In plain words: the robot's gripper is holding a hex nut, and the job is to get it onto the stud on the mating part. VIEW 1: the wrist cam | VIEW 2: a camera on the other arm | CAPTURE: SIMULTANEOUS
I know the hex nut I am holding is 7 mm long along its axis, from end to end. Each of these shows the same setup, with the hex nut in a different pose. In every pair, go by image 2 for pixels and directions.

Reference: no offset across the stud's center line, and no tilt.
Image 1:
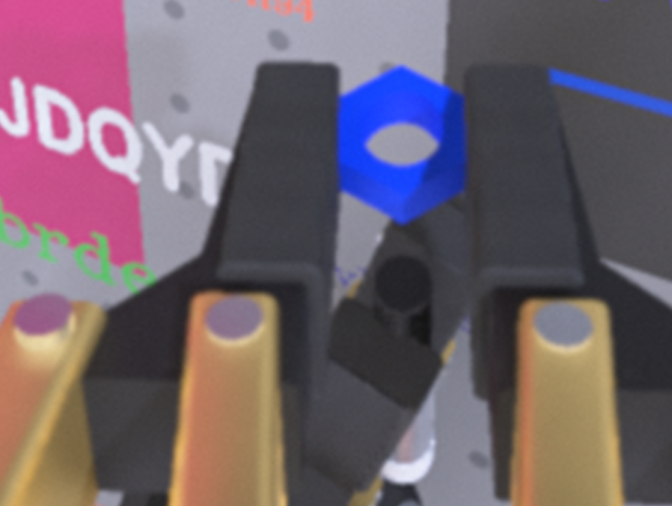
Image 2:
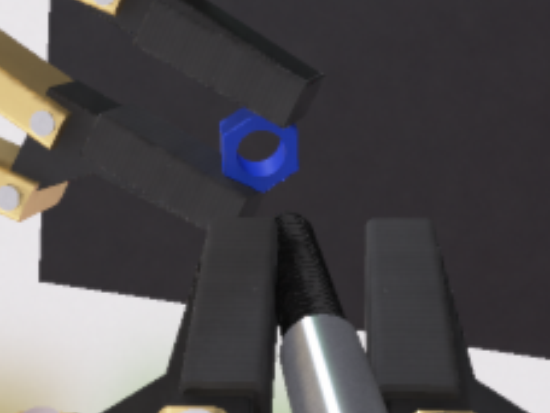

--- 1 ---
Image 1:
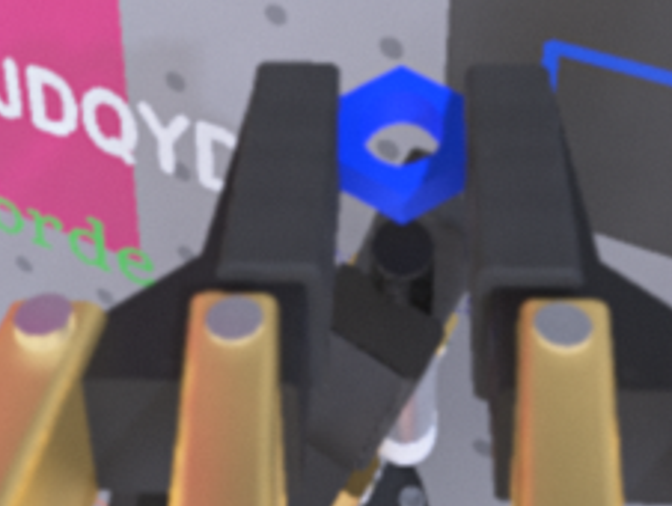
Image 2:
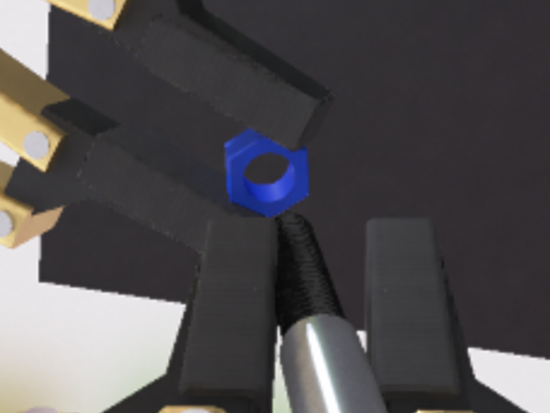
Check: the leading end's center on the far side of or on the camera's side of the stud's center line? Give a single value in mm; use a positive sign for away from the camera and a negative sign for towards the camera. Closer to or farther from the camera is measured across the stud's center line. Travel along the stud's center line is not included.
0.0
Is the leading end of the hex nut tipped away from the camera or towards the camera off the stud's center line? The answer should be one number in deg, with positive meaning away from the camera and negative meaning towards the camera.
0
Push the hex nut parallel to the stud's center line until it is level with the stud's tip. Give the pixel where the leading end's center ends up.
(286, 236)
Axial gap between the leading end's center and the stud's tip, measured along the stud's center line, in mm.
21.8 mm

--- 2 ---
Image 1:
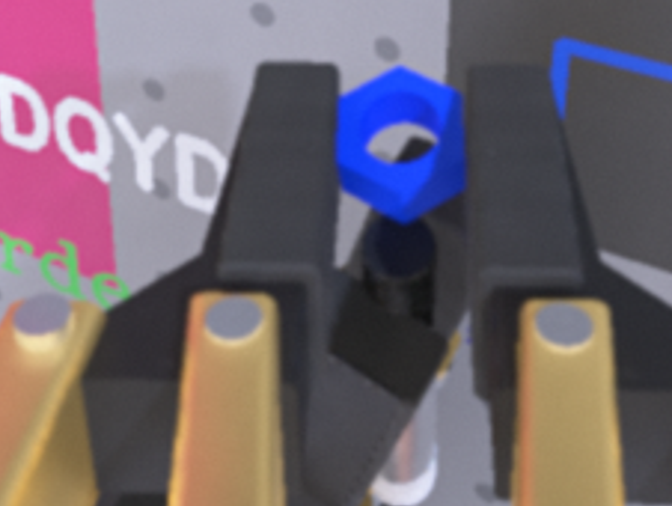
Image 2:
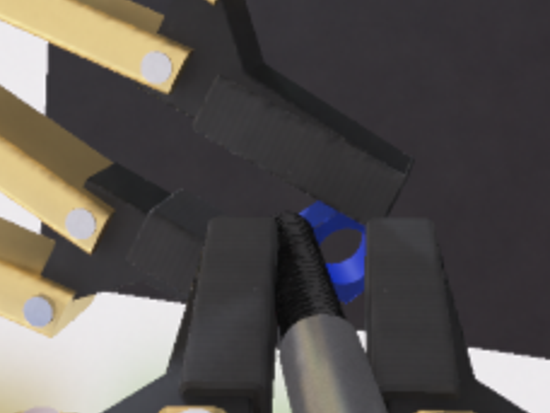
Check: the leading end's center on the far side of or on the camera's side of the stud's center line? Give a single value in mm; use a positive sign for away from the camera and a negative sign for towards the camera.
6.3
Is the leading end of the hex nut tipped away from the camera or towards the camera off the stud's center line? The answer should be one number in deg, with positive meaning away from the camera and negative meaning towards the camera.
-1
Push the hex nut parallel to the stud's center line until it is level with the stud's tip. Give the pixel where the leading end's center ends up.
(346, 258)
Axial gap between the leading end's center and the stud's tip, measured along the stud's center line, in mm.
0.6 mm
